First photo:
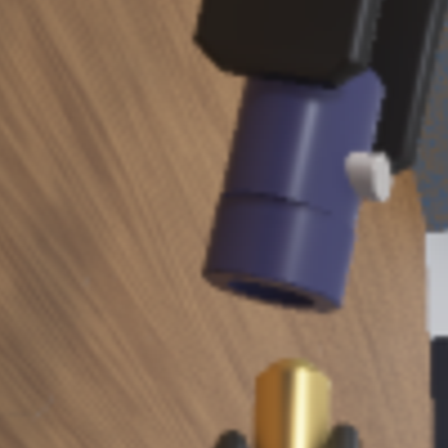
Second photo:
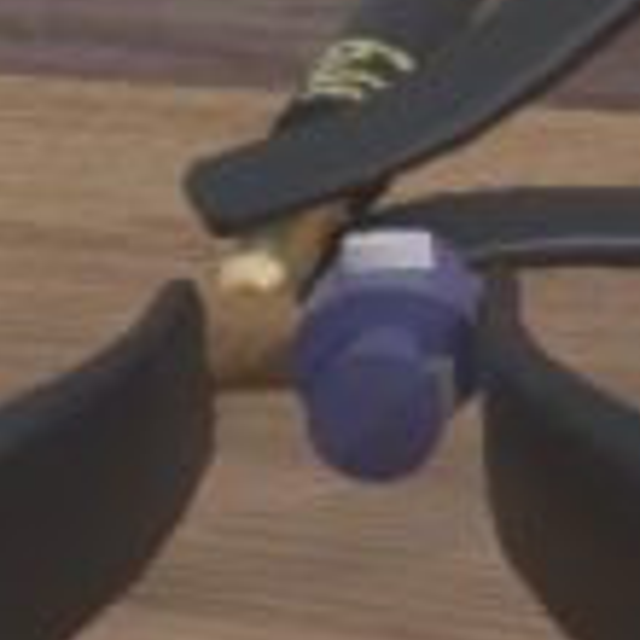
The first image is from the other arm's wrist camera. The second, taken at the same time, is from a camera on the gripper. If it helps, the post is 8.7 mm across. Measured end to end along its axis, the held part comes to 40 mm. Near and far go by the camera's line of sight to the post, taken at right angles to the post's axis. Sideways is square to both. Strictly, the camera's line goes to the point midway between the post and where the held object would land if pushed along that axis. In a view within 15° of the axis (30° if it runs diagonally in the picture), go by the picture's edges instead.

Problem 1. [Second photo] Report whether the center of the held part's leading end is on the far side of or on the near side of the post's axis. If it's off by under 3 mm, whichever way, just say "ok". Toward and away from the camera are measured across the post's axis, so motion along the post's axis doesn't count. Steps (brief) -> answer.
The second photo: leading end at (401, 297), post at (248, 300)
The first photo: leading end at (271, 293), post at (293, 364)
Let g be the gap along the axis, d the offset away from the second photo's camera, and s the offset to the right in the second photo
s ≈ 13.8 mm
In the second photo it looks -7.9 mm out along the axis: 0.52 g + 0.85 d - 0.06 s = -7.9
In the first photo it looks 7.3 mm out along the axis: 0.95 g - 0.22 d + 0.24 s = 7.3
Solving: g = 2.0 mm, d = -9.5 mm
So: Near side
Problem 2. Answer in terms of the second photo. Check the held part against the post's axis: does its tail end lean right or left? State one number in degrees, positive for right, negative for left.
1
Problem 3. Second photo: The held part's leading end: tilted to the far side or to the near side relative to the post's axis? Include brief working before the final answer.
Leading end at (401, 297)
30 mm back along its center line: (382, 382)
If it were straight, that would be at (337, 450)
The difference has a component of 74.3 px to the near side
At about 9.68 px/mm, that's 74.3 / 9.68 = 7.7 mm
Its tail end leans asin(7.7 / 30) = 15° that way, so its leading end points to the far side
So: Far side
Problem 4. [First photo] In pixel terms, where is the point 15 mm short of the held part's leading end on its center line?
(300, 156)
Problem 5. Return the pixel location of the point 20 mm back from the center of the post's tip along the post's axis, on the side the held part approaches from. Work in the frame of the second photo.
(193, 395)
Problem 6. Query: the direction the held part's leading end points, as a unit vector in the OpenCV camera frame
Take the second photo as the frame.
[-0.08, -0.27, 0.96]
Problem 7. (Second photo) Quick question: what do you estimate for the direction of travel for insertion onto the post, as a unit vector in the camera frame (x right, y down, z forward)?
[0.07, -0.47, 0.88]
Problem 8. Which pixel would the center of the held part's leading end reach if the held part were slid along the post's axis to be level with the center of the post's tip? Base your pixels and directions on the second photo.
(404, 288)
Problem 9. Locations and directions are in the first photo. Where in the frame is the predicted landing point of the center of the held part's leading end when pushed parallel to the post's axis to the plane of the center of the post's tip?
(270, 312)
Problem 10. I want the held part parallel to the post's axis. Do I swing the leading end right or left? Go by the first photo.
Right
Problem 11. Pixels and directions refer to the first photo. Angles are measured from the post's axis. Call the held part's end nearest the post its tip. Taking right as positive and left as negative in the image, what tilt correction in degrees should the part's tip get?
10°
